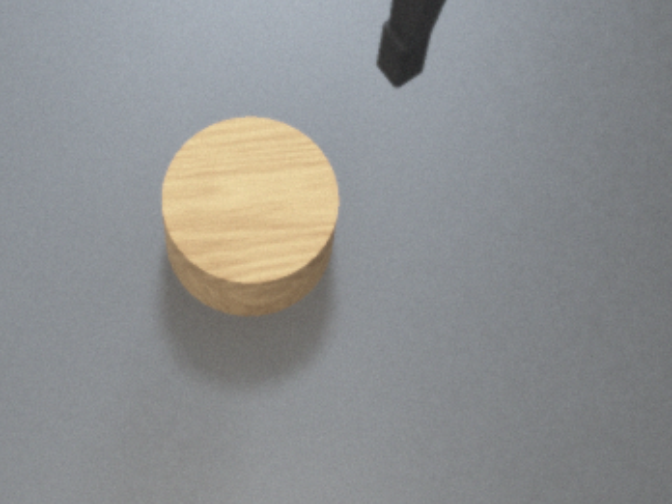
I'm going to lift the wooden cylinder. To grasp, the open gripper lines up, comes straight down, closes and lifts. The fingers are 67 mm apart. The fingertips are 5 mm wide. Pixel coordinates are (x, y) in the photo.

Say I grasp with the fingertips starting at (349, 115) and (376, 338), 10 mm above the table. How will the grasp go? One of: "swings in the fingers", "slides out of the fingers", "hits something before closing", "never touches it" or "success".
never touches it
